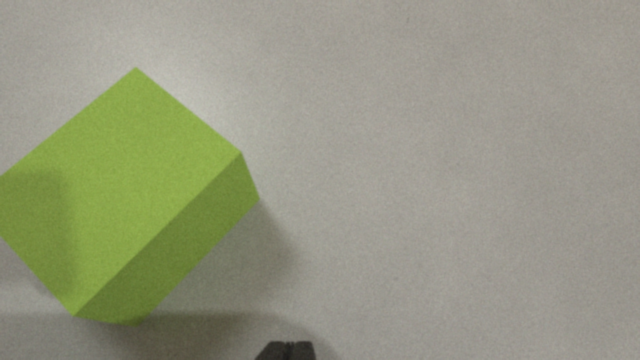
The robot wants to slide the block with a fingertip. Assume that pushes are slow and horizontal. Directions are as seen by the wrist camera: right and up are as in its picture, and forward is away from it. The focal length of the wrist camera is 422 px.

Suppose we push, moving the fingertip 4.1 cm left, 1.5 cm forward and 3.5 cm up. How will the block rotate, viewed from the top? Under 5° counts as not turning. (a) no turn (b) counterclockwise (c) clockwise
a

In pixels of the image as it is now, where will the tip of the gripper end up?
(169, 229)
